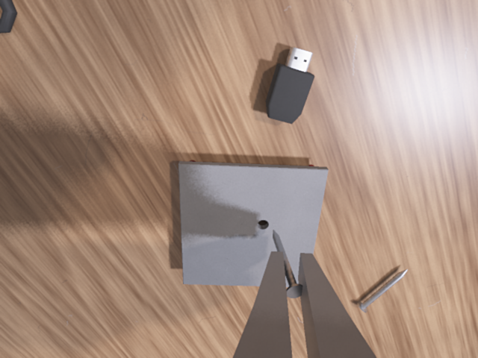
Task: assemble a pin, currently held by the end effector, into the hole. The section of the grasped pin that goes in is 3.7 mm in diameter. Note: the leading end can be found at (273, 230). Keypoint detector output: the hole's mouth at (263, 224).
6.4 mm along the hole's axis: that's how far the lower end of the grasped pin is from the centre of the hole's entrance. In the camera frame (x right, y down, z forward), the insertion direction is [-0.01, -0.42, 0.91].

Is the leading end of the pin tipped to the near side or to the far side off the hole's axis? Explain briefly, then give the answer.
If it were straight, the pin would be seen about 35° from end-on
It's seen about 43° from end-on
Its tail end leans 43 - 35 = 8° to the far side, so its leading end points to the near side
Answer: near side
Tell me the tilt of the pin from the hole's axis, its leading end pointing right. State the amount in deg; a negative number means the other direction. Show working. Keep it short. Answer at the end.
Leading end at (273, 230)
30 mm back along its center line: (288, 272)
If it were straight, that would be at (280, 267)
The difference has a component of 7.1 px right
At about 2.2 px/mm, that's 7.1 / 2.2 = 3.2 mm
Its tail end leans asin(3.2 / 30) = 6° that way, so its leading end points left
Answer: -6
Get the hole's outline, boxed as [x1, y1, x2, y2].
[257, 219, 268, 229]
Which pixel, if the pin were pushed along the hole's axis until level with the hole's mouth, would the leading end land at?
(272, 223)
